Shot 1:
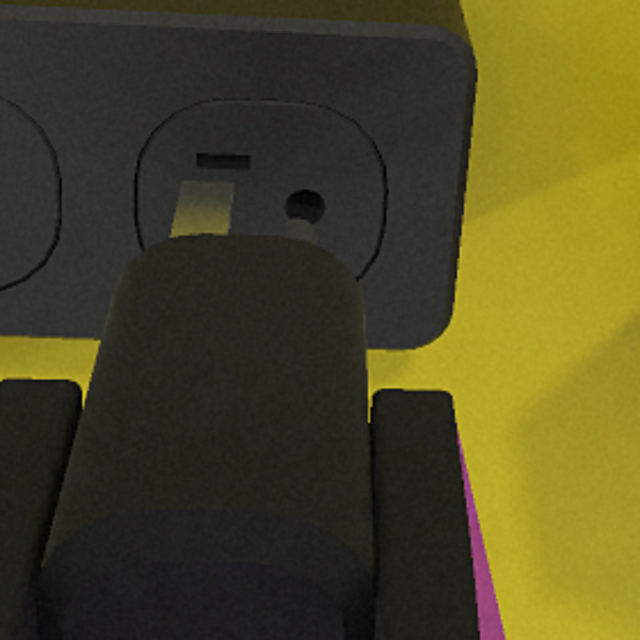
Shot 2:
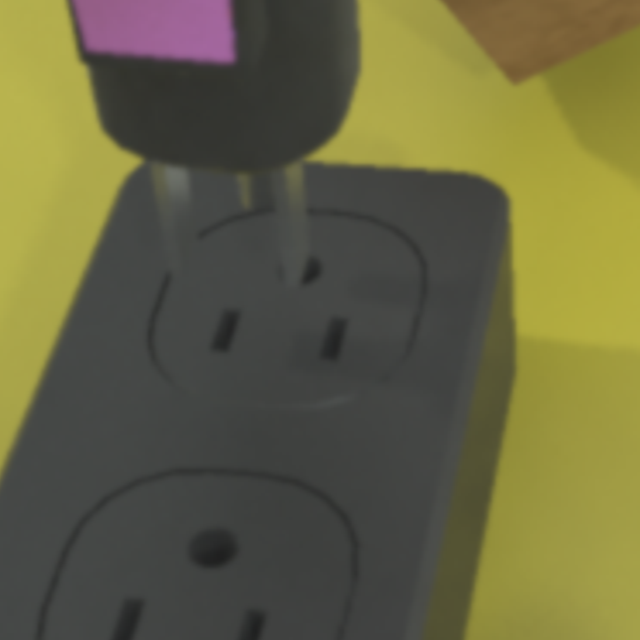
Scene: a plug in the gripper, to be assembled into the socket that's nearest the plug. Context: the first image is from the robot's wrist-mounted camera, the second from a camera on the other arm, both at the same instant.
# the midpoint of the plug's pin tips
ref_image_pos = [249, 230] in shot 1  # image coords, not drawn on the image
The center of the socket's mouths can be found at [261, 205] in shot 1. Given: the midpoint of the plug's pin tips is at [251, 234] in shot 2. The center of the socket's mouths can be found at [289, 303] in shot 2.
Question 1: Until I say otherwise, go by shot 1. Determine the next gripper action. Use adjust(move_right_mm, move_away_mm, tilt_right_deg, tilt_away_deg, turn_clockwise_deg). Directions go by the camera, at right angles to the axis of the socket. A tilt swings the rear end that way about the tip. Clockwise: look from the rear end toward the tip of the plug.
adjust(1.2, 2.7, 0, -2, 1)
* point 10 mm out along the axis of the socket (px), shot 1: [257, 245]
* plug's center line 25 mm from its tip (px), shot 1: [235, 359]
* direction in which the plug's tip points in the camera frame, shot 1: [-0.02, -0.41, 0.91]
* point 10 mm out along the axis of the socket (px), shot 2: [278, 238]
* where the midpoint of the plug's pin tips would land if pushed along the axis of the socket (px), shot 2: [264, 307]
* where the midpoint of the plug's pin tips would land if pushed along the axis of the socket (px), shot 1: [254, 187]
